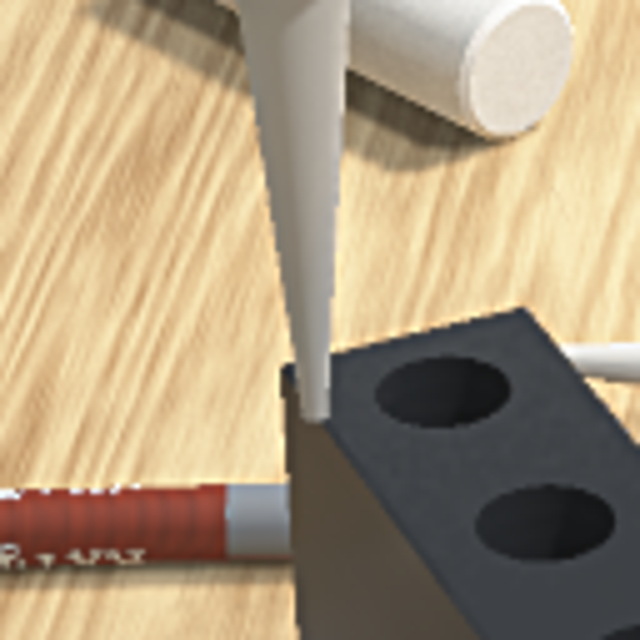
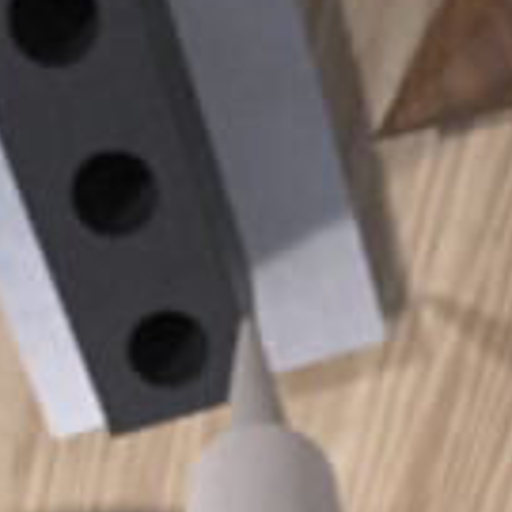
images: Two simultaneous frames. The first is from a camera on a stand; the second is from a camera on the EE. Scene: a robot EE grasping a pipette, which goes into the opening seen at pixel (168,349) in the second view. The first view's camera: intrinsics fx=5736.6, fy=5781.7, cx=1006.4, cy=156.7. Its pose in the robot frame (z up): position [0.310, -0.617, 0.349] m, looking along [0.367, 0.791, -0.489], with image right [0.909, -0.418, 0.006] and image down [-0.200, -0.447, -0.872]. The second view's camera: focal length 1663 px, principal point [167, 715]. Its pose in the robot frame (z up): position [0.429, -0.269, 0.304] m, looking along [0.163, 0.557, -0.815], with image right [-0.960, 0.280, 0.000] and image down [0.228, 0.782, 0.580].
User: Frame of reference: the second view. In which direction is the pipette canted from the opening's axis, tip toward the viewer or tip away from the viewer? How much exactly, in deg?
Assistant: toward, 1°

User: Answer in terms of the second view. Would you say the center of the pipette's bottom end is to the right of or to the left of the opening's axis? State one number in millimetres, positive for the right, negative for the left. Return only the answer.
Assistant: 12.6

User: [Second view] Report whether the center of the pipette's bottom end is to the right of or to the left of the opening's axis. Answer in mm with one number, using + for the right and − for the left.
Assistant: 12.6

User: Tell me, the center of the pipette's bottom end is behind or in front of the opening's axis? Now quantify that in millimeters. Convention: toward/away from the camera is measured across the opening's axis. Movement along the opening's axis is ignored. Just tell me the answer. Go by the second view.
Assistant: in front, 3.7 mm

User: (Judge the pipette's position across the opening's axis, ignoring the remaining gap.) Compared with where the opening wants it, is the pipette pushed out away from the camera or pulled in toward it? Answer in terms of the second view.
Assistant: Pulled in
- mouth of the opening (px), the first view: [443, 391]
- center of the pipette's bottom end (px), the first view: [314, 415]
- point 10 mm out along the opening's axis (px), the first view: [438, 301]
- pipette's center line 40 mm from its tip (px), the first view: [295, 36]
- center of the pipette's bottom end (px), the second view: [249, 325]
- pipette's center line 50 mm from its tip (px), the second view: [260, 482]
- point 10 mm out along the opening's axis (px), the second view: [168, 376]
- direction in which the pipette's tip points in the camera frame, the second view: [0.01, -0.59, 0.81]
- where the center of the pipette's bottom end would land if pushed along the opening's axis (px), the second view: [248, 322]
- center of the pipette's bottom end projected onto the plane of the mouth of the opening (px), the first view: [315, 425]

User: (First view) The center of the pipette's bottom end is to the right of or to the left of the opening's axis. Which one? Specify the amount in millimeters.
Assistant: left, 12.3 mm

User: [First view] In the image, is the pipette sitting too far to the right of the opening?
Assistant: No
